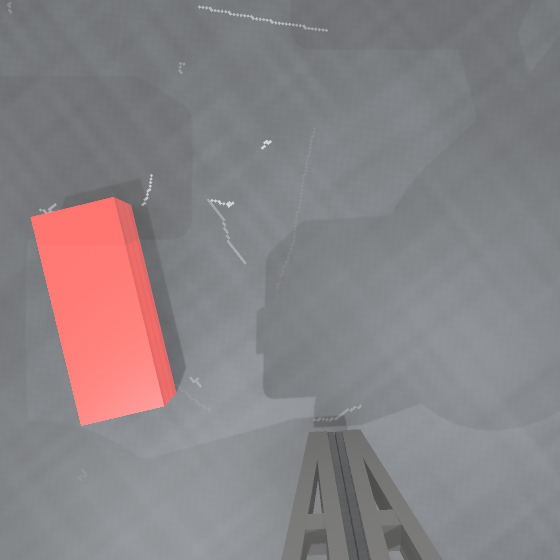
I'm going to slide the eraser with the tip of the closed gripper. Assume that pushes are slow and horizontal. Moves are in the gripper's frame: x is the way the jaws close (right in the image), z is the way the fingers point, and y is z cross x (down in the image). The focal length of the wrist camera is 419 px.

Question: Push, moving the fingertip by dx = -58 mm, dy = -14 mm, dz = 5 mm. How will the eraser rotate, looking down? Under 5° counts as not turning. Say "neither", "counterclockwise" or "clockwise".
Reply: clockwise
